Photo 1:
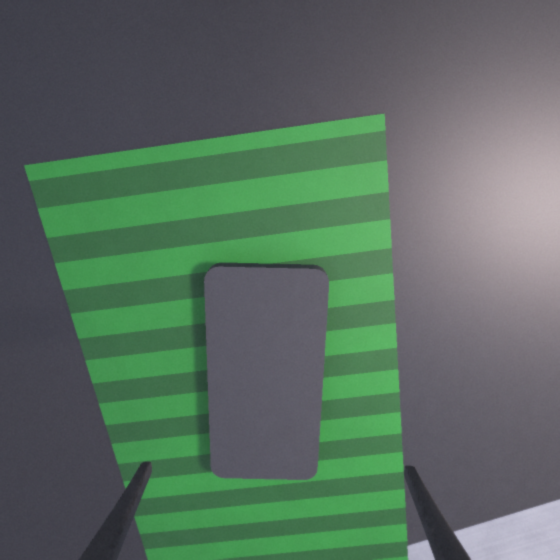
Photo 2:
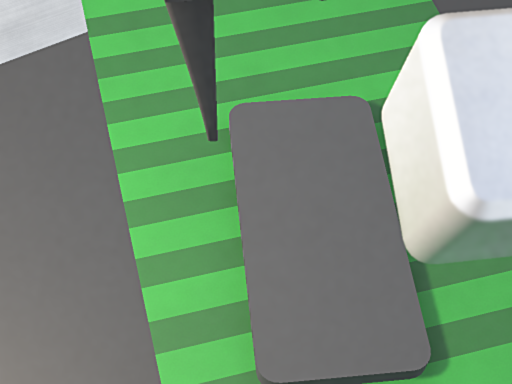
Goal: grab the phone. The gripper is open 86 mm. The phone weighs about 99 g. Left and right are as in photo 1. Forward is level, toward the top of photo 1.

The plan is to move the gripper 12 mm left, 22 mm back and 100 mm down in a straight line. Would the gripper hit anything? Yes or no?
No
